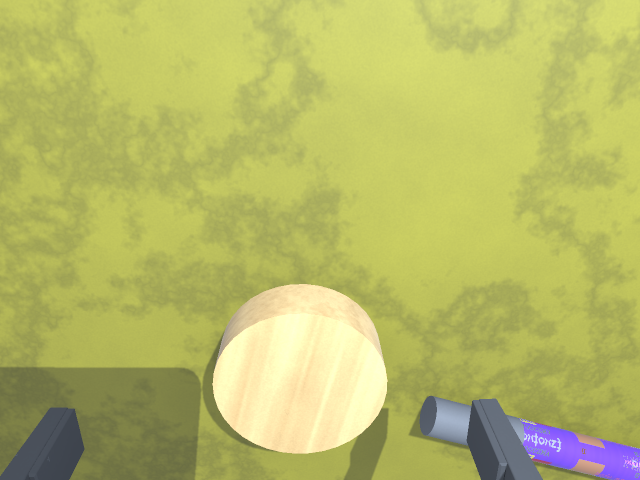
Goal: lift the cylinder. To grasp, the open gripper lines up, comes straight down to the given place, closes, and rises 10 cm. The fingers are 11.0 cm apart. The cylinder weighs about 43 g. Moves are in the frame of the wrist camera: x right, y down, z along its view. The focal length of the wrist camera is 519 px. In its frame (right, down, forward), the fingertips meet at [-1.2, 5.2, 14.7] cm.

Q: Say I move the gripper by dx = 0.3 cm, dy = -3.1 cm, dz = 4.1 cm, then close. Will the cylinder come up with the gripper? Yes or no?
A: No
